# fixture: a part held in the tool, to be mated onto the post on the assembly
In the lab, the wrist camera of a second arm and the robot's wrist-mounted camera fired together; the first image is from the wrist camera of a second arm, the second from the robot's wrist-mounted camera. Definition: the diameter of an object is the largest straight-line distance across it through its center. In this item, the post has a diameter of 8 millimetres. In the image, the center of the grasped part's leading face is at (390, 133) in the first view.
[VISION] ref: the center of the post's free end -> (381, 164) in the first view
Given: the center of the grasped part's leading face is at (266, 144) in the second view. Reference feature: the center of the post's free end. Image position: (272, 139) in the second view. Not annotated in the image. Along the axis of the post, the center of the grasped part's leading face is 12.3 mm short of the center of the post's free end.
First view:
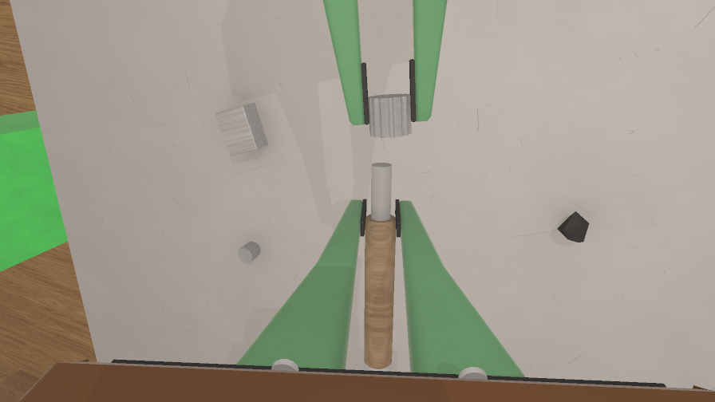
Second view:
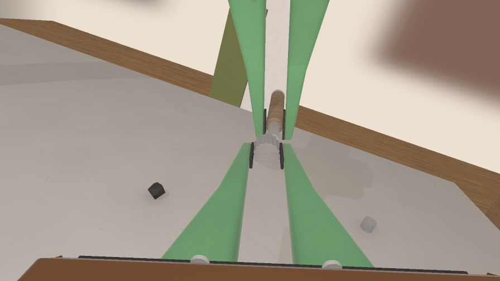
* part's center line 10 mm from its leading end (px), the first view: (389, 106)
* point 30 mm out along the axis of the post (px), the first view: (383, 84)
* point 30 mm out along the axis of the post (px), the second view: (269, 162)
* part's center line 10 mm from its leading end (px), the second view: (266, 151)
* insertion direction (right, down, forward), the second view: [0.13, -0.44, 0.89]
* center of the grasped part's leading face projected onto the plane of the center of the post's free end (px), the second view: (268, 136)
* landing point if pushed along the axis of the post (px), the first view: (389, 166)
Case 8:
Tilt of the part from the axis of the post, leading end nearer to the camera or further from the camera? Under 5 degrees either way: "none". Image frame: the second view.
none
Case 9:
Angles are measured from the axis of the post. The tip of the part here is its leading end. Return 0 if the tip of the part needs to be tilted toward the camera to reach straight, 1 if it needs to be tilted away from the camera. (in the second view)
0
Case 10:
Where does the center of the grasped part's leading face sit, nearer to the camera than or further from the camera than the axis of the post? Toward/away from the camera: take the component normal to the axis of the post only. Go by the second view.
nearer
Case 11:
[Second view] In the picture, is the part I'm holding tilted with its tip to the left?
Yes
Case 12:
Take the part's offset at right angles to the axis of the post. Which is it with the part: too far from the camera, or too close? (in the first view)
Too close to the camera, 2.1 mm.
